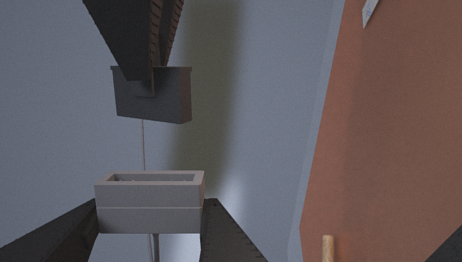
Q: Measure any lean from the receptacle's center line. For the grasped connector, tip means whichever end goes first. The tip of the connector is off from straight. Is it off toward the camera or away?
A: away
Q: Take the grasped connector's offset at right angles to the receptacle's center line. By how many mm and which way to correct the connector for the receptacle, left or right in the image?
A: 2 mm left
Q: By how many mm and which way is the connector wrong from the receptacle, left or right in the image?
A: 2 mm right
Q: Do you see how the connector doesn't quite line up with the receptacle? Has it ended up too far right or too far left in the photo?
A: It's ended up too far right.
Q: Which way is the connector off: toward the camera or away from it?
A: Away from the camera, 9 mm.
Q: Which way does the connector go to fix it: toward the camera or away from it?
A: Toward the camera, 9 mm.
